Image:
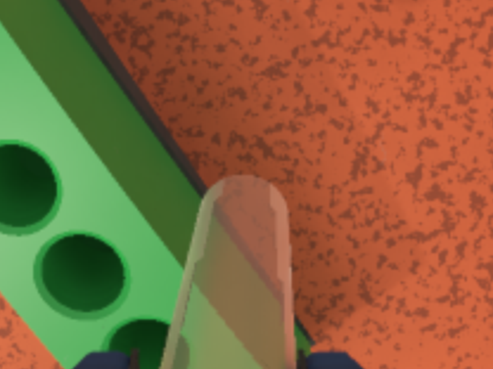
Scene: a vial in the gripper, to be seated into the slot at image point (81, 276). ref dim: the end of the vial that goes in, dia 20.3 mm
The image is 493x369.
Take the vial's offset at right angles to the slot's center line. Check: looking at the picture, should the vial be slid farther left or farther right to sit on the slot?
Farther left
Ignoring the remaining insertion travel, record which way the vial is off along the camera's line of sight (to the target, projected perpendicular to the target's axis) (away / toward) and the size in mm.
Toward, 31.1 mm
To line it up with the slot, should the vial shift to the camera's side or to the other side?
the other side
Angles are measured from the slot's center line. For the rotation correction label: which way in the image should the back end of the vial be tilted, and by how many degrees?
Right, 3°
